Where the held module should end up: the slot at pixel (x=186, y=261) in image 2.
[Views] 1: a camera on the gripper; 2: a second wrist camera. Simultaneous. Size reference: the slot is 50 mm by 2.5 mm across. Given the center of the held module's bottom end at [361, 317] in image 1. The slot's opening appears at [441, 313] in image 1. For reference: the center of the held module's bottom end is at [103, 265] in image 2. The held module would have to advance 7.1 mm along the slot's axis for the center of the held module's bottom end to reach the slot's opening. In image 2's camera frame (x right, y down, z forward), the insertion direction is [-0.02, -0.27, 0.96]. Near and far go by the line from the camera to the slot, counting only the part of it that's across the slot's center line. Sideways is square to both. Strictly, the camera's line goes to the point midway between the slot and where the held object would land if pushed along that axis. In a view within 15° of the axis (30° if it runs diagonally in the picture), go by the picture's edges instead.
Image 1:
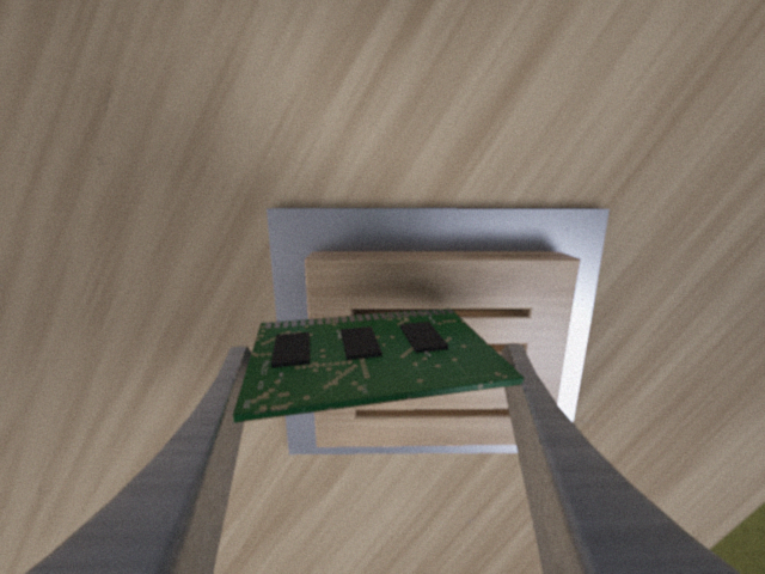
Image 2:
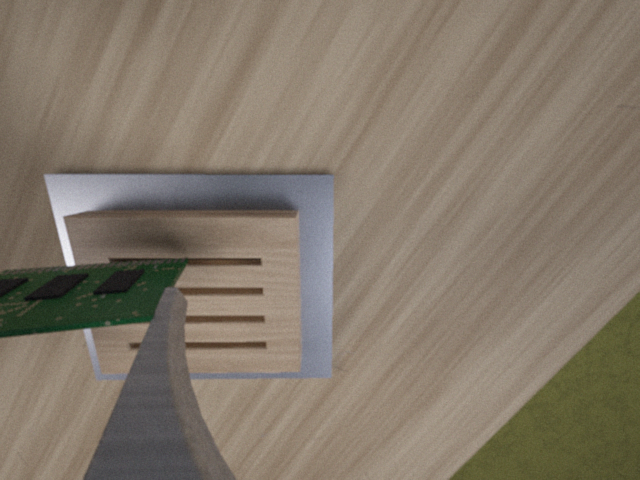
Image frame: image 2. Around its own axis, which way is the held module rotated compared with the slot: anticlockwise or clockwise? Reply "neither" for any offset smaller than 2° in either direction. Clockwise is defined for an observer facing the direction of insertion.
neither
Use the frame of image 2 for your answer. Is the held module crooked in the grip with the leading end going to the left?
Yes
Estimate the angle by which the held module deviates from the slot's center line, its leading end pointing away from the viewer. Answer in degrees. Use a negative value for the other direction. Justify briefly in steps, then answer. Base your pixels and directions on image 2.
Leading end at [103, 265]
30 mm back along its center line: [34, 319]
If it were straight, that would be at [1, 316]
The difference has a component of 18.9 px toward the viewer
At about 4.06 px/mm, that's 18.9 / 4.06 = 4.7 mm
Its rear end leans asin(4.7 / 30) = 9° that way, so its leading end points away from the viewer
So: 9
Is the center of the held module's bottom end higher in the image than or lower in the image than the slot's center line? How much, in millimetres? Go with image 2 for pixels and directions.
Higher, 12.6 mm
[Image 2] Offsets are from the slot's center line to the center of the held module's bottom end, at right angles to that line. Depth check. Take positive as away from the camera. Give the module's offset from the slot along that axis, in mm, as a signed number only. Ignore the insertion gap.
+18.4
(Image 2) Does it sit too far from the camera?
Yes.
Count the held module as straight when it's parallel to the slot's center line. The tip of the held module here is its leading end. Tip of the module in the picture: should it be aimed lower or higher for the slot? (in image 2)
lower
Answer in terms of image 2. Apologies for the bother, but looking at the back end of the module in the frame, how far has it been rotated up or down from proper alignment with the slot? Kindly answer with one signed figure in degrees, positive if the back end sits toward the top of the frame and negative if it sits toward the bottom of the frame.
-8°
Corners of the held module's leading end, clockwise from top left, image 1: [263, 322], [448, 307], [448, 313], [263, 328]
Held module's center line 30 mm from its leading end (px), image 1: [385, 381]
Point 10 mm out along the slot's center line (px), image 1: [448, 326]
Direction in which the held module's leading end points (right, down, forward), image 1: [-0.22, -0.31, 0.93]
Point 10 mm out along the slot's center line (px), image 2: [171, 273]
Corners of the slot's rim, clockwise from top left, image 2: [110, 258], [260, 258], [261, 265], [111, 265]
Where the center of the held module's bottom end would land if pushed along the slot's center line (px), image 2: [118, 257]
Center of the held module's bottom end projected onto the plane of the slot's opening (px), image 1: [362, 308]
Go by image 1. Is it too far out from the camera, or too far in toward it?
Too far in toward the camera, 5.0 mm.
